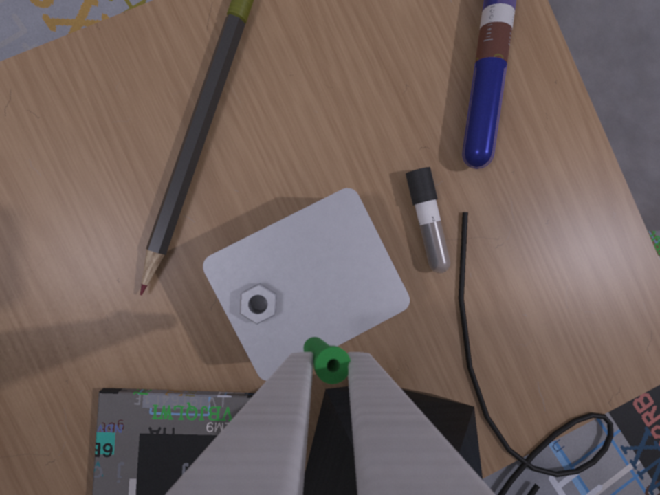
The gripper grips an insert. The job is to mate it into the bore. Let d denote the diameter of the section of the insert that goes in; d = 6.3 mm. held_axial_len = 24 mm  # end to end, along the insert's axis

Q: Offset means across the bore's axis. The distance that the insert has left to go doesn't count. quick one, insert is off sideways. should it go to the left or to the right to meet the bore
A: to the left
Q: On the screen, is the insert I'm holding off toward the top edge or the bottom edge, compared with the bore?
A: bottom
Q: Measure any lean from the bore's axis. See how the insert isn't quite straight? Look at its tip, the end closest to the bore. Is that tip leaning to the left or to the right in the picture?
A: Left
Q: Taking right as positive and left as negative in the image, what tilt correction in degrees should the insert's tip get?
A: 8°
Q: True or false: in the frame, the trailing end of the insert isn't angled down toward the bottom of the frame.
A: True
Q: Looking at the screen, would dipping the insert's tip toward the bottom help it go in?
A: No
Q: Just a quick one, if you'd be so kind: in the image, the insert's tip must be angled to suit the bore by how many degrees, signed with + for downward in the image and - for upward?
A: -3°
